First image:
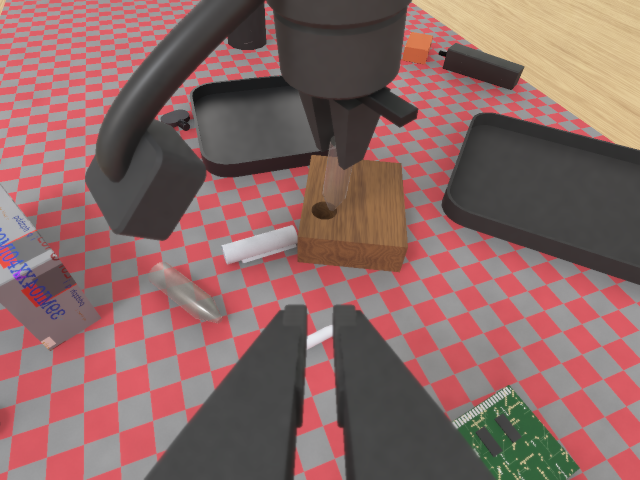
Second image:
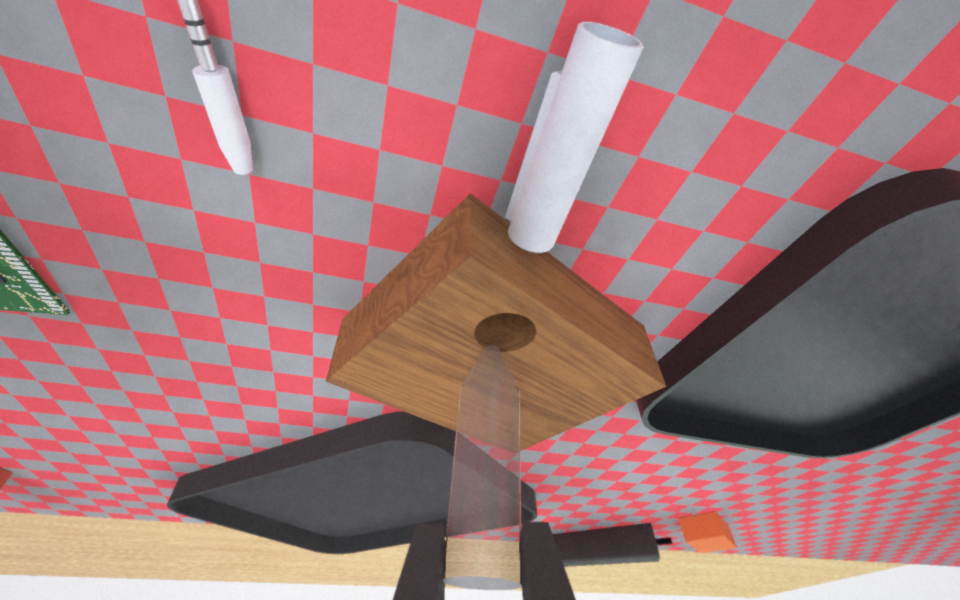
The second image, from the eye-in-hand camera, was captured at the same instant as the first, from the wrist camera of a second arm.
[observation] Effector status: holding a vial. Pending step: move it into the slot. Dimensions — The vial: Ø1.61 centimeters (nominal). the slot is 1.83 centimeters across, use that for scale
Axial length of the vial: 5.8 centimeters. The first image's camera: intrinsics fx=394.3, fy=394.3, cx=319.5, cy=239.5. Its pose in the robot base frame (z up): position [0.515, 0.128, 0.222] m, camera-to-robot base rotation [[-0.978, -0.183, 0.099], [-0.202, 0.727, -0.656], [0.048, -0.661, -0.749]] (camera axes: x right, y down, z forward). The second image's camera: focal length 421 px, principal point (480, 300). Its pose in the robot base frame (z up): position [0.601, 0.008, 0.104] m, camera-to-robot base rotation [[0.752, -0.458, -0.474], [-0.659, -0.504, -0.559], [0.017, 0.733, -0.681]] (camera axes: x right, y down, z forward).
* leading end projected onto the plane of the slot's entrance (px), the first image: (331, 211)
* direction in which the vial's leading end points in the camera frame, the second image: [0.05, -0.74, 0.67]
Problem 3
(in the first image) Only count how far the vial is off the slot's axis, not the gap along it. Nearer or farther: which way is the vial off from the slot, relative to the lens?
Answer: Nearer
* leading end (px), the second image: (491, 348)
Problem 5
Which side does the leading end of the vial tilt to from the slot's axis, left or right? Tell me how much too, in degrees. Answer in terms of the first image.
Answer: left, 3 deg
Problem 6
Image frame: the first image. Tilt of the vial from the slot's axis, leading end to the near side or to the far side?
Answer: far side
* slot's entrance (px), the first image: (324, 210)
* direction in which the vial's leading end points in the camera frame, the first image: [-0.10, 0.62, 0.78]
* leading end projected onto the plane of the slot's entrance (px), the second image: (491, 340)
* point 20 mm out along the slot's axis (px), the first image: (326, 189)
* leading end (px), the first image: (331, 208)
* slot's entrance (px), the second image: (505, 333)
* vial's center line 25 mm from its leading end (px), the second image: (488, 429)
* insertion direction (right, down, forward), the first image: [-0.05, 0.66, 0.75]
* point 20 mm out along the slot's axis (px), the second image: (509, 393)
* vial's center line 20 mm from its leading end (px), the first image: (335, 188)
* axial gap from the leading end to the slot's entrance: 3.2 mm
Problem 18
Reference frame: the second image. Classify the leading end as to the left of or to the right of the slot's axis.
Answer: left
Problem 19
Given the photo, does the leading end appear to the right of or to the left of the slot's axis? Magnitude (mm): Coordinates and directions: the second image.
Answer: left, 4.2 mm
